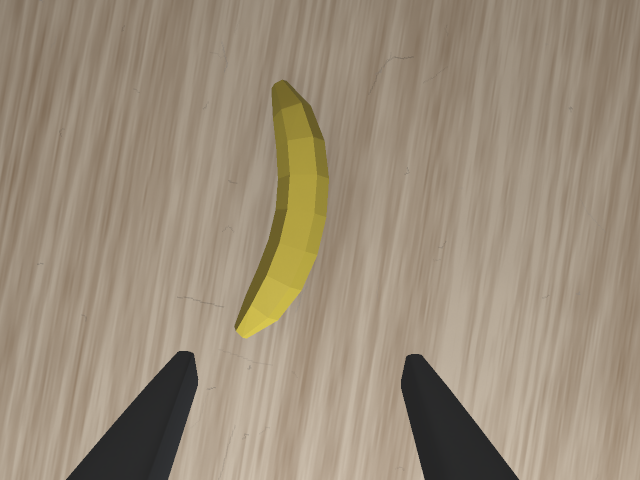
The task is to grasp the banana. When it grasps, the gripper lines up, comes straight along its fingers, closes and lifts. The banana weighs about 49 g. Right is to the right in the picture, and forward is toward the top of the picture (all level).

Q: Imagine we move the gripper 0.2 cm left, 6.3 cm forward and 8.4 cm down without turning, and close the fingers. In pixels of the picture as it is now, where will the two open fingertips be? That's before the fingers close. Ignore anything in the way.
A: (238, 198) and (359, 201)

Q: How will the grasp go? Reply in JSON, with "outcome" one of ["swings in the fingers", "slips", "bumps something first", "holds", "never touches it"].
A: {"outcome": "holds"}

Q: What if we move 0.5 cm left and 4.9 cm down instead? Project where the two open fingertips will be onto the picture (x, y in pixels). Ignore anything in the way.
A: (216, 330) and (363, 332)
